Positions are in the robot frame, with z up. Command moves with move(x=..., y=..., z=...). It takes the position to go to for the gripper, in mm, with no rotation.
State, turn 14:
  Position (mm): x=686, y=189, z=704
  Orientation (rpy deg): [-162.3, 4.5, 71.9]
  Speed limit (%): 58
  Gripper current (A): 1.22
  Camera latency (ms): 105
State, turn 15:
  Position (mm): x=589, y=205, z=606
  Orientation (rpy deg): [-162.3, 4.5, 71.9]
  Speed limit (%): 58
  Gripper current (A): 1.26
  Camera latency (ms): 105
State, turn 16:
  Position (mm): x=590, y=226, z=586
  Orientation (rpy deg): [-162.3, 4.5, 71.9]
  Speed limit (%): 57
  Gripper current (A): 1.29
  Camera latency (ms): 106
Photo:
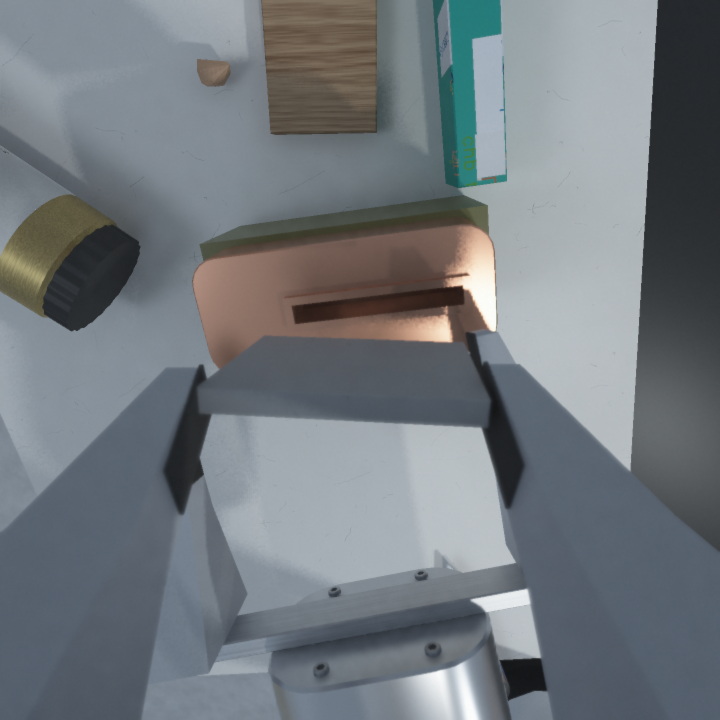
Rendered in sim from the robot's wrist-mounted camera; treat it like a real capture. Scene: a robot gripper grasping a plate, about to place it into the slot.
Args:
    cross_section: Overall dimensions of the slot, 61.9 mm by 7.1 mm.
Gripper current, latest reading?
1.29 A
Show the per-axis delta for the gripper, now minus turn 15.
x=1, y=21, z=-20
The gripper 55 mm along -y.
move(x=590, y=171, z=586)
